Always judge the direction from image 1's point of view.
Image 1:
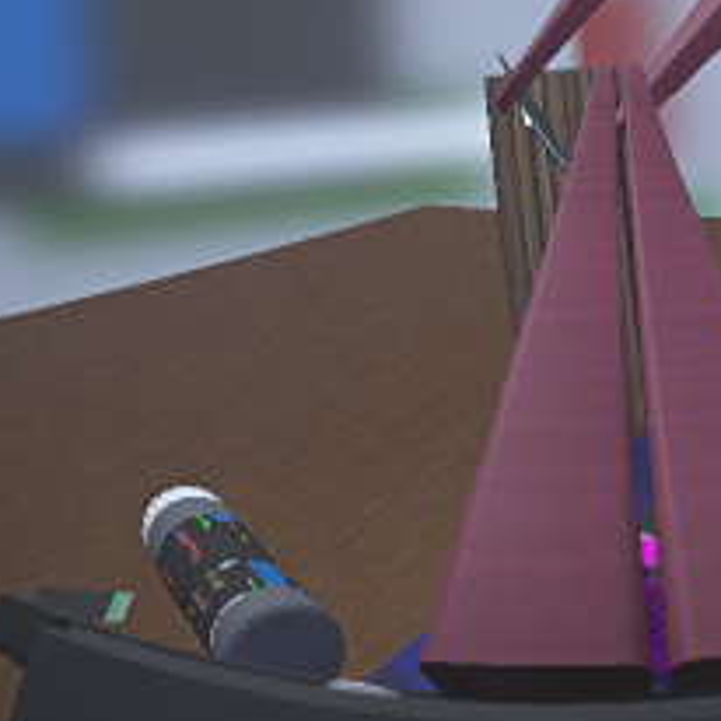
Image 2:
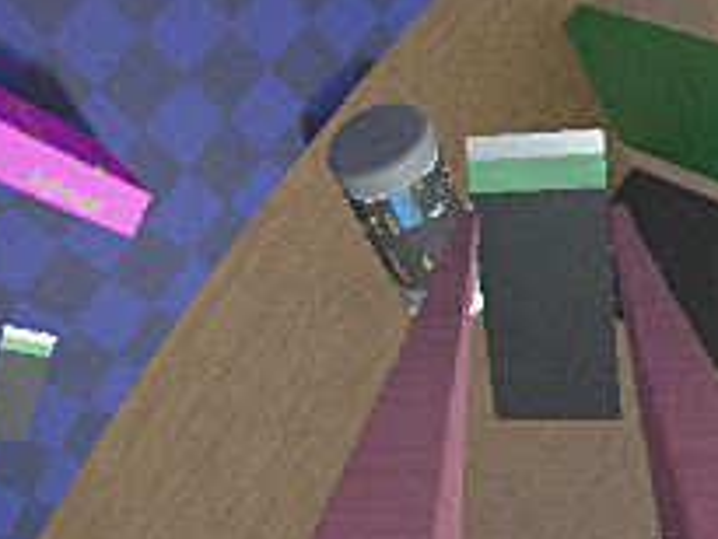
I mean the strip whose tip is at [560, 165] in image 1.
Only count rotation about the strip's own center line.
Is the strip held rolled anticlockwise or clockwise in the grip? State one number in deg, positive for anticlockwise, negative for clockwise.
-10
